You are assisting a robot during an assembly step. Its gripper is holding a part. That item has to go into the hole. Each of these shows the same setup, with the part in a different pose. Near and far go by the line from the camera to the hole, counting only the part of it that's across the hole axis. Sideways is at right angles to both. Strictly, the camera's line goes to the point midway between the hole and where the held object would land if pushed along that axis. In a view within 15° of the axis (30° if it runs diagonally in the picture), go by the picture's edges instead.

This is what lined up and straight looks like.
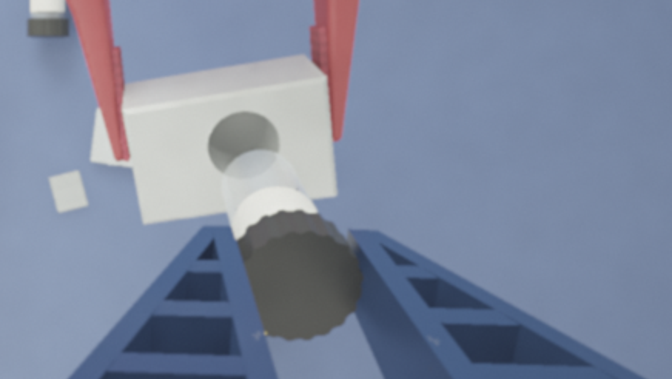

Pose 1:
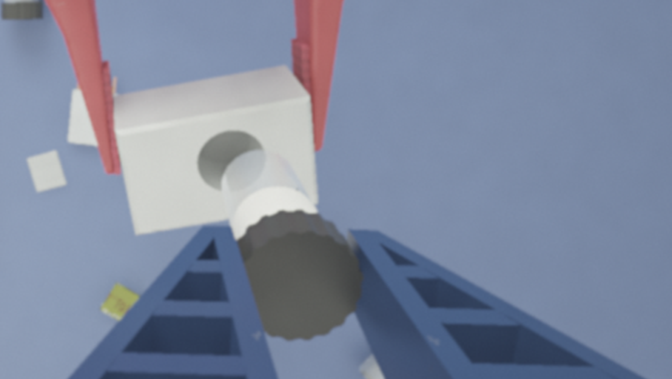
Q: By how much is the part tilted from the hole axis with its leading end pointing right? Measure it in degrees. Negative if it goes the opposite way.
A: +1.2
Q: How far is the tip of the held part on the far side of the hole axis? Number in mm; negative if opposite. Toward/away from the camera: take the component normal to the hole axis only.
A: -9
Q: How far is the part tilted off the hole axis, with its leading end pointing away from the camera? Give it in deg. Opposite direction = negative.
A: +6.1
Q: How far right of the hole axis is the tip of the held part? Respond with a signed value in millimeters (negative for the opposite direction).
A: +4

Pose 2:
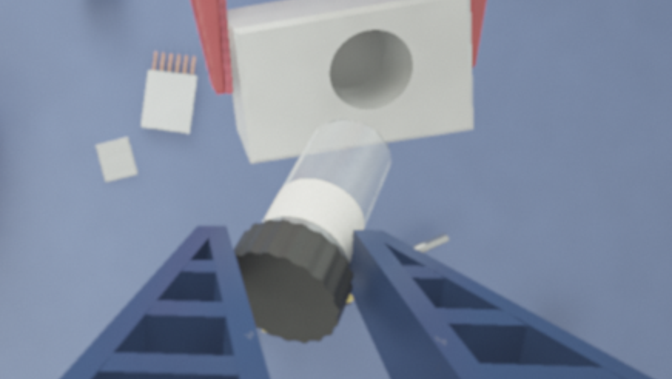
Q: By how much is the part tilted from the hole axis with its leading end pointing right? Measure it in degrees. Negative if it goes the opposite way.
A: +28.2
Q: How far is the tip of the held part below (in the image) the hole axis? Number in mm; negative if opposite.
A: +13
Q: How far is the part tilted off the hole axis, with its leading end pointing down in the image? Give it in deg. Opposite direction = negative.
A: -18.0
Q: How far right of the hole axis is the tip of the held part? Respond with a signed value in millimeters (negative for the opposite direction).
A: -7

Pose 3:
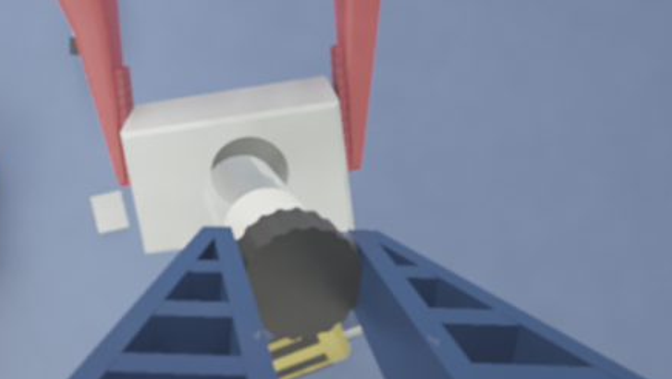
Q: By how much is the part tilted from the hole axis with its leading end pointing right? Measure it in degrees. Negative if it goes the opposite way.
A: -13.2
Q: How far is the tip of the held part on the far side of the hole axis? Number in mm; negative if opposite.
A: -1
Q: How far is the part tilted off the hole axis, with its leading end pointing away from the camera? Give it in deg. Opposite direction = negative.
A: +0.2
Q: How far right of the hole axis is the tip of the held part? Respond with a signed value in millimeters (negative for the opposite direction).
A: -2

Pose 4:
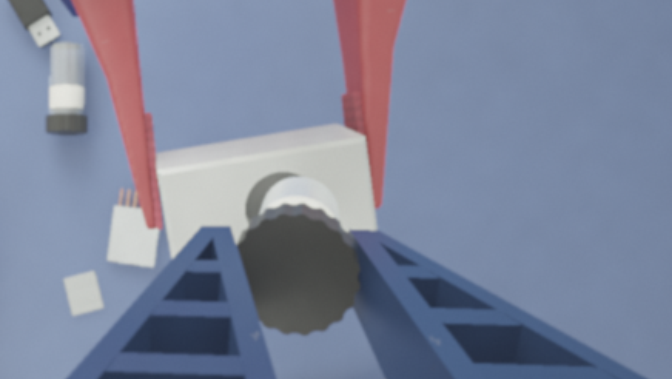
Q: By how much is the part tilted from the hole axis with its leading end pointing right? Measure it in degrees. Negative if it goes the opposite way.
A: +13.4
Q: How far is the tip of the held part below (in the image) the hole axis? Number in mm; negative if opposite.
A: -3
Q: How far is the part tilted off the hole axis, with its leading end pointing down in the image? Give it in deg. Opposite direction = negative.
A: +0.2
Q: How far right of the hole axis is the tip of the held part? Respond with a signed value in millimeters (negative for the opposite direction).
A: +1

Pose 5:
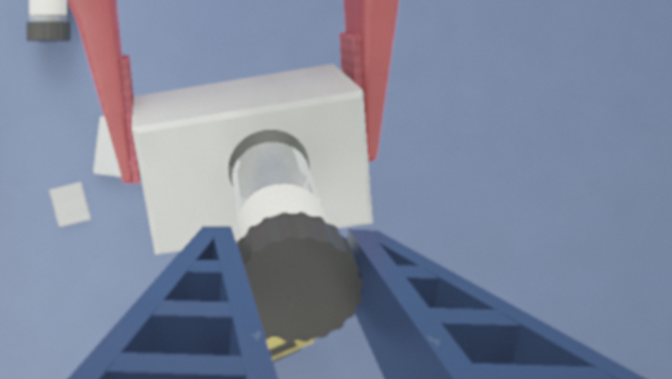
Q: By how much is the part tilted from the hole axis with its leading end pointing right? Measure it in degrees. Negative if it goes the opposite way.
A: +4.7
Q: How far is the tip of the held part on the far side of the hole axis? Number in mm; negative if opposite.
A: 0
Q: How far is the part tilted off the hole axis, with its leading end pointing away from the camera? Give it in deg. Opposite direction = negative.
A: -1.9
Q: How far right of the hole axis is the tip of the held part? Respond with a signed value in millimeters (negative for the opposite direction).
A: 0

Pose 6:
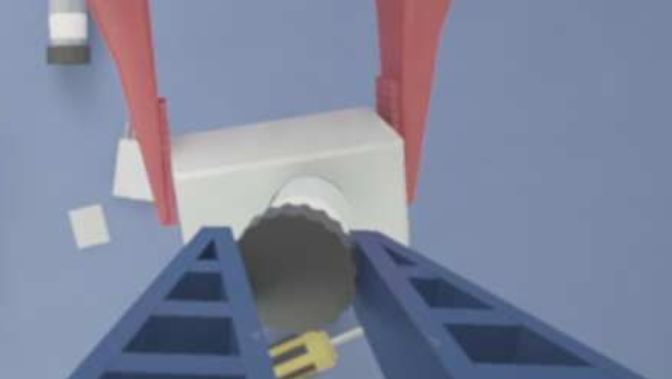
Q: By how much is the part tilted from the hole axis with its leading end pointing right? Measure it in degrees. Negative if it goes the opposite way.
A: +10.0
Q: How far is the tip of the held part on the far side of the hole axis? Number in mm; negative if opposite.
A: -3
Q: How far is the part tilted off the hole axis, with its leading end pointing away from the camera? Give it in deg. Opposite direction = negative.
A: +17.9

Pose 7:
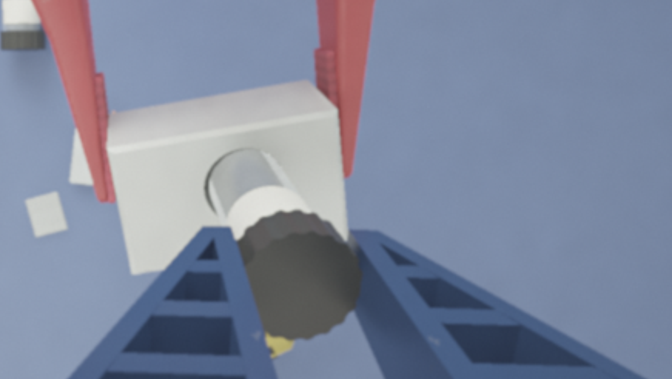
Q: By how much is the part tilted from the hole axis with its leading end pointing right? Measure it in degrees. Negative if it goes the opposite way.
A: -1.8
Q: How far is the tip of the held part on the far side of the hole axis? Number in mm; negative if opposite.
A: -2
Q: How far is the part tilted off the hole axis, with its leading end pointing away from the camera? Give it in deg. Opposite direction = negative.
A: -1.0
